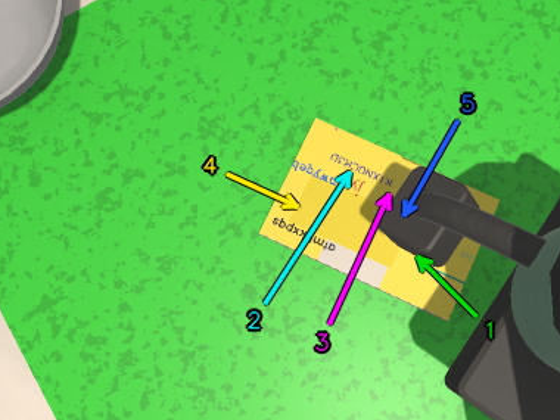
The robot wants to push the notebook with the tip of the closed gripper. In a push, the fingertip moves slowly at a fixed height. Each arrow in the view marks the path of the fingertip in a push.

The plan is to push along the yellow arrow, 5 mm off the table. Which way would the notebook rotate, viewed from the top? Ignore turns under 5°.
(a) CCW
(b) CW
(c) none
c
